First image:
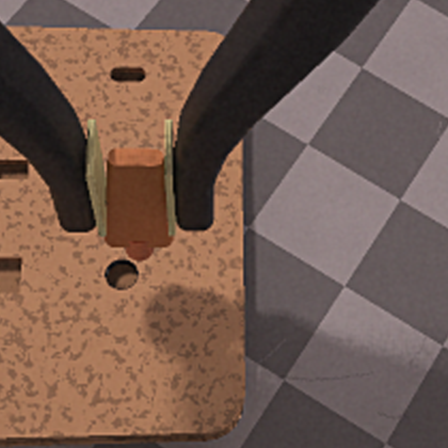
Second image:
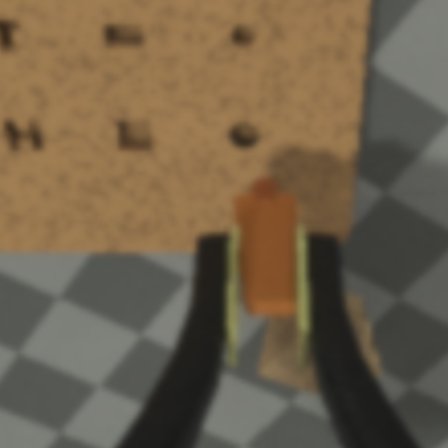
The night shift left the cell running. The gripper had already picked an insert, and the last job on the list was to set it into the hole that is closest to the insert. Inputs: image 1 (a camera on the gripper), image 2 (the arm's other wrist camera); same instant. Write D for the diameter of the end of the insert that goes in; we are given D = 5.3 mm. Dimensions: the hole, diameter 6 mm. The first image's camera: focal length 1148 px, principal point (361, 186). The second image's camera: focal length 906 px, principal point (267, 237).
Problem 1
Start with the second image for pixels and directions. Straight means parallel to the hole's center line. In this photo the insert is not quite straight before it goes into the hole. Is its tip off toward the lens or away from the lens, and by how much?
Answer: Away from the lens, 2°

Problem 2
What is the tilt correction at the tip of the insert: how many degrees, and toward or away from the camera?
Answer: 2° toward the camera

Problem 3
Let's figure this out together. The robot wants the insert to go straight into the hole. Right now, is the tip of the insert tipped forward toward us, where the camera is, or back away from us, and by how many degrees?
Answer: Back away from us, 2 degrees.

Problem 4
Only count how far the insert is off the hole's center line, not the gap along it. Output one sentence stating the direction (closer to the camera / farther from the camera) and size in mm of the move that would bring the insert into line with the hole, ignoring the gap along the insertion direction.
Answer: Move it 1.1 mm closer to the camera.

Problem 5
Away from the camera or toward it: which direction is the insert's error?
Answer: Away from the camera.

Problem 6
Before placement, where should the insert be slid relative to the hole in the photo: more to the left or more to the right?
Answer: It should be slid more to the left.
